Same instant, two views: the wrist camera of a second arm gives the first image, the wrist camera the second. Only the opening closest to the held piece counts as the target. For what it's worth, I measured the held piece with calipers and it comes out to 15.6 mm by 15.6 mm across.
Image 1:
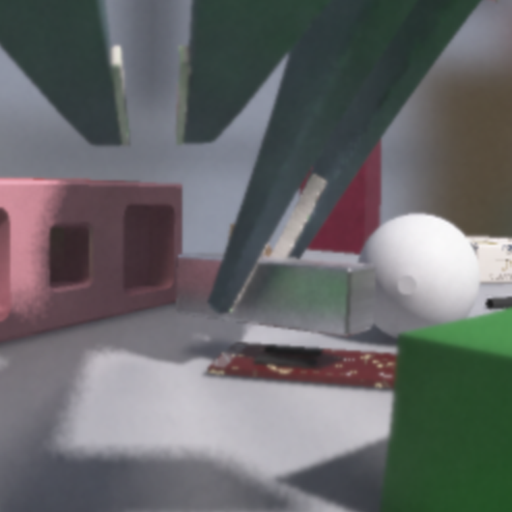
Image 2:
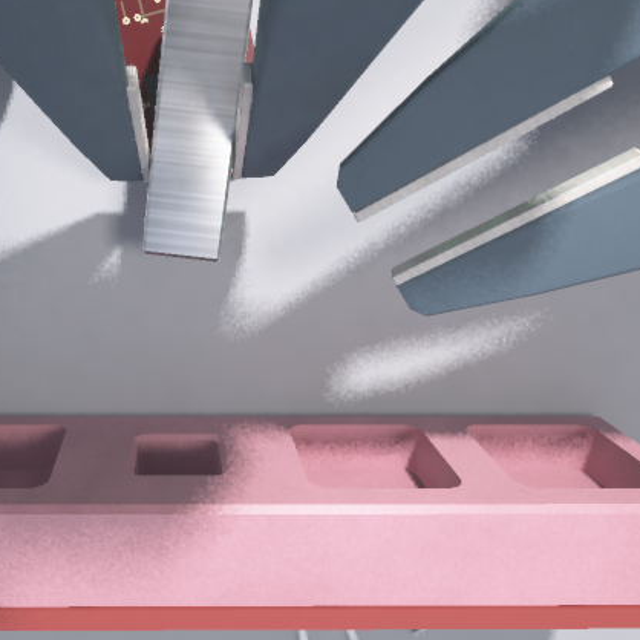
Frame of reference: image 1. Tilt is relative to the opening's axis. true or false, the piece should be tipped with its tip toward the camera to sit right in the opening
true
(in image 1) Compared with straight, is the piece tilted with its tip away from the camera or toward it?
It's tilted with its tip away from the camera.
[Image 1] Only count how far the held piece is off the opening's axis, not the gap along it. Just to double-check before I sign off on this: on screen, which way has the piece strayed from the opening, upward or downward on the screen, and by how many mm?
Downward, 4.4 mm
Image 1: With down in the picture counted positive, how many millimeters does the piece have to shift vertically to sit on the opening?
-4.4 mm
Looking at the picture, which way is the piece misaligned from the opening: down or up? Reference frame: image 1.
Down
